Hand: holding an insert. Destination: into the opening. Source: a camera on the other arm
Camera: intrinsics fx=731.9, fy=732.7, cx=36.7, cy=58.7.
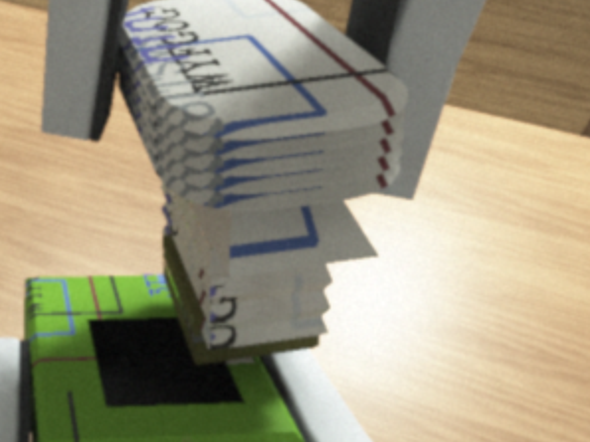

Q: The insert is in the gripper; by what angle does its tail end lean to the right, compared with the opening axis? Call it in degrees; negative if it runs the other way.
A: -4.6
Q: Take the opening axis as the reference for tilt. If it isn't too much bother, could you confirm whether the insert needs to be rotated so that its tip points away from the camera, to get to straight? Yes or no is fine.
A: No
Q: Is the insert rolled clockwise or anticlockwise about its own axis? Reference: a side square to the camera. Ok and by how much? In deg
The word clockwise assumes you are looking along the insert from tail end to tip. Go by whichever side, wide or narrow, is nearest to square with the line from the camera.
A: Anticlockwise, 19.4 degrees
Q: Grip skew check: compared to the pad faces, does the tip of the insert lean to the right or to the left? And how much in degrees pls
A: Right, 10.3 degrees
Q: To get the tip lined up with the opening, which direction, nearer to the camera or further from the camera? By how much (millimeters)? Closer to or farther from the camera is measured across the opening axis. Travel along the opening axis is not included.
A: Nearer, 13.3 mm
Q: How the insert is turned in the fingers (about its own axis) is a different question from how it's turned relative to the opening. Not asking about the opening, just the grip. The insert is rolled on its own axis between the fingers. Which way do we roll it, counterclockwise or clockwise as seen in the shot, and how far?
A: Clockwise, 17.2°
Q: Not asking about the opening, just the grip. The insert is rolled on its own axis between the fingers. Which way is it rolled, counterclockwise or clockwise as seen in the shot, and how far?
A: Counterclockwise, 17.2°
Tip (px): (236, 313)
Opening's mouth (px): (160, 357)
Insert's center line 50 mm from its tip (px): (239, 92)
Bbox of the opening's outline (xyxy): [87, 316, 245, 407]
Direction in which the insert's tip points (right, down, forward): [0.10, 0.91, 0.40]
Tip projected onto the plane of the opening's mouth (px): (234, 328)
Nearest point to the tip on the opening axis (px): (161, 342)
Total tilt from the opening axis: 9.9 degrees
